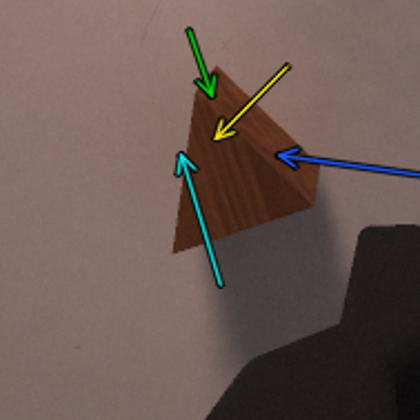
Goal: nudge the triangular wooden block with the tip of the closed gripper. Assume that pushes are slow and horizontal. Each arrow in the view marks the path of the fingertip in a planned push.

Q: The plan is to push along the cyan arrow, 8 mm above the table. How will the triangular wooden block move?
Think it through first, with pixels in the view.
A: The push goes from (220, 285) to (181, 155).
In the view, it goes mostly up.
The center of mass is at (236, 164). Projected to the push's height, it's at (241, 152).
The push's line passes left of the center of mass.
Pushing up, left of the center of mass, turns it clockwise.
Answer: It slides, and turns clockwise by about 40° (seen from above).
